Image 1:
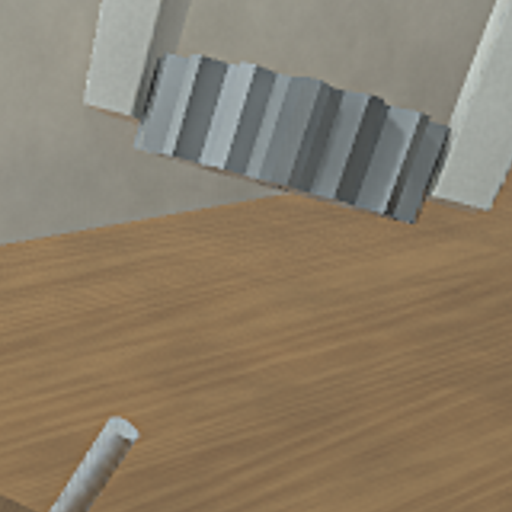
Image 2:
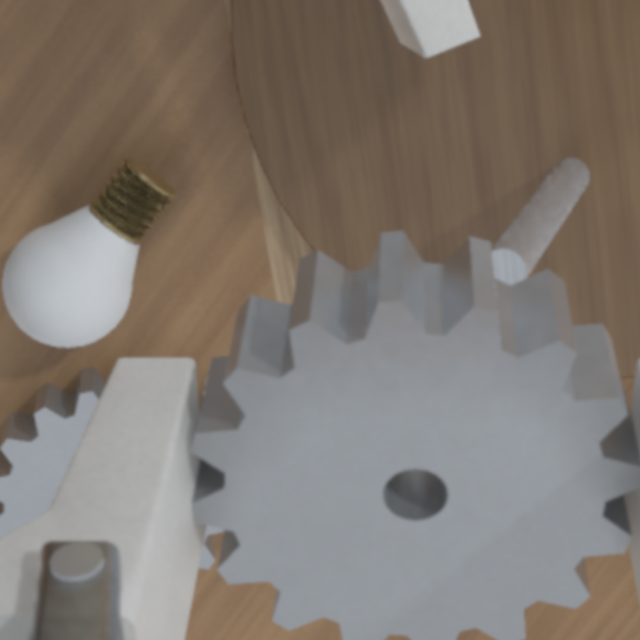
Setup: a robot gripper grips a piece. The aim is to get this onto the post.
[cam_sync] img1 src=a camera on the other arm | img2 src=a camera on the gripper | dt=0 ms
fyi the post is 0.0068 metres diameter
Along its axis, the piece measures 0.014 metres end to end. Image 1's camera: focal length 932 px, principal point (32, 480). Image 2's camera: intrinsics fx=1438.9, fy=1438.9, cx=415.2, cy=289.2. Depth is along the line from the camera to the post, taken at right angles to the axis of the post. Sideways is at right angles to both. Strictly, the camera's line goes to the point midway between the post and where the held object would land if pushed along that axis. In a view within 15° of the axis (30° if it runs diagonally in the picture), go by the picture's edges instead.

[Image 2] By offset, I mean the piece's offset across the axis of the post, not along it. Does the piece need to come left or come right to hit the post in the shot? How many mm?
Left, 2 mm
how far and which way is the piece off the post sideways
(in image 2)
2 mm right
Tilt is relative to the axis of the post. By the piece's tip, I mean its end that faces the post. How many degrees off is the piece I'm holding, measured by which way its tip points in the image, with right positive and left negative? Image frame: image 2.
-16°
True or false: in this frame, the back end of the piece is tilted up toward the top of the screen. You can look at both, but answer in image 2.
False
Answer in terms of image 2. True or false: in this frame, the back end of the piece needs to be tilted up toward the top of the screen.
True
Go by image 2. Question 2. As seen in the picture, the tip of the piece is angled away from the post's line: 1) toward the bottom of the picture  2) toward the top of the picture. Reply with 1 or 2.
2
